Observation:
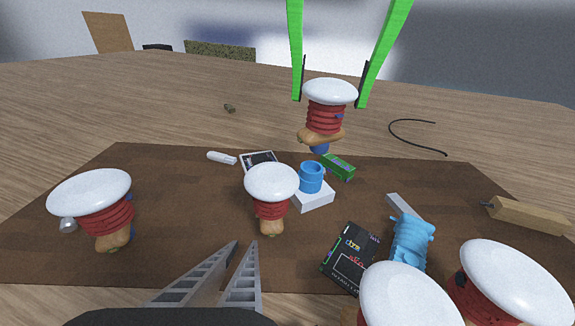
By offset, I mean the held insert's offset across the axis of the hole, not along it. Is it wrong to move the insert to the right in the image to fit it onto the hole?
Yes
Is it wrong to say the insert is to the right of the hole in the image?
No
